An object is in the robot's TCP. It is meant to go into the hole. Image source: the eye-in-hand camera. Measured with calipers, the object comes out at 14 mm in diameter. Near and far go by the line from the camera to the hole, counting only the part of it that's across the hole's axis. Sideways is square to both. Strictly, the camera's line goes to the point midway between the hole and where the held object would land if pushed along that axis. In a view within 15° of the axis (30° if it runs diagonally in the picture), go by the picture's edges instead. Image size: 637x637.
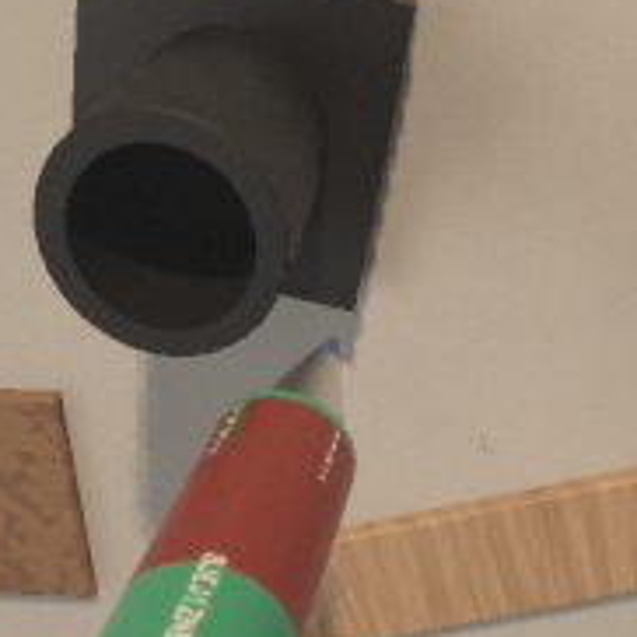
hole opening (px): (161, 240)
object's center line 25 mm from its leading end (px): (290, 442)
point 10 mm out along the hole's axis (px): (140, 273)
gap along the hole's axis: 1.3 mm
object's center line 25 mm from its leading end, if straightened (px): (308, 447)
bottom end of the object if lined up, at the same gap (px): (158, 244)
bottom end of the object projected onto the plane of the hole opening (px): (334, 338)
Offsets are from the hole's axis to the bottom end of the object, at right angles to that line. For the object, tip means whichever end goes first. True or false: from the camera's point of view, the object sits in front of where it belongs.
False
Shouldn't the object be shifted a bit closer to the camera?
Yes
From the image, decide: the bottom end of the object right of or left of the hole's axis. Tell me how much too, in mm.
21.8 mm right
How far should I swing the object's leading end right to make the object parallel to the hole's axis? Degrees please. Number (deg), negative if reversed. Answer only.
-4.1
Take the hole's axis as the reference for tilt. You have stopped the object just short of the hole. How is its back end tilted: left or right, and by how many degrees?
Left, 4.1°
